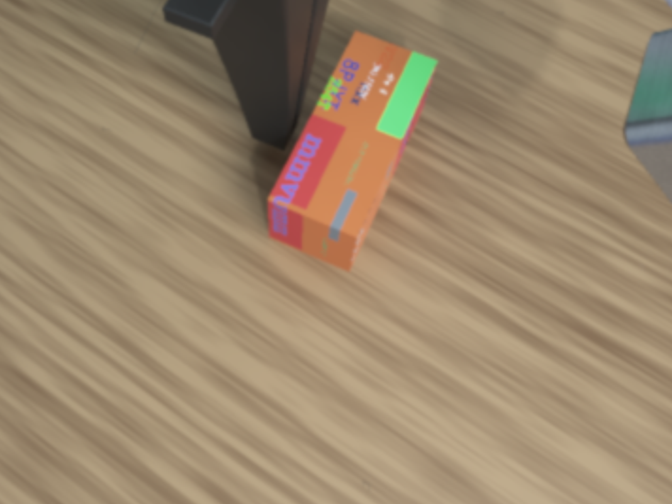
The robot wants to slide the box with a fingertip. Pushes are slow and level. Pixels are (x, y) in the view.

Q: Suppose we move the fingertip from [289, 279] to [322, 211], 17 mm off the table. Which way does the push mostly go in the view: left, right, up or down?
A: up

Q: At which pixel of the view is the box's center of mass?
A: [352, 150]

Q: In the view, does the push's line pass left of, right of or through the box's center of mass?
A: Through it

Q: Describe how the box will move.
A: It slides along with almost no turn.
